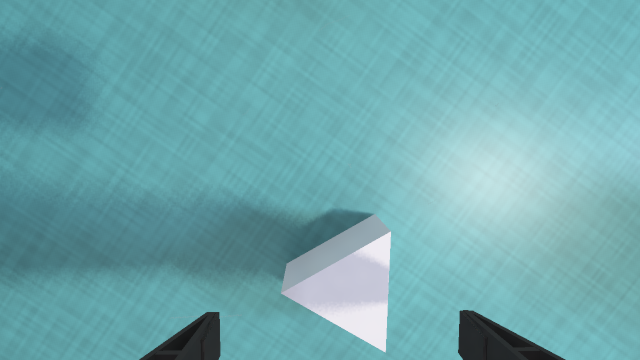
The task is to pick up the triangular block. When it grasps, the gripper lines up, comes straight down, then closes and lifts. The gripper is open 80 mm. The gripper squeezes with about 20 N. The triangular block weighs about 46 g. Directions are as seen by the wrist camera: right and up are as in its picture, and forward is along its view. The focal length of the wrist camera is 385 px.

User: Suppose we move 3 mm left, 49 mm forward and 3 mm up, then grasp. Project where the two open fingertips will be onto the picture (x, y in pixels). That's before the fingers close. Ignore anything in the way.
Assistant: [241, 283] and [414, 282]

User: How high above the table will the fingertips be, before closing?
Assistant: 29 mm

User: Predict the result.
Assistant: It's held firmly, and lifts cleanly.
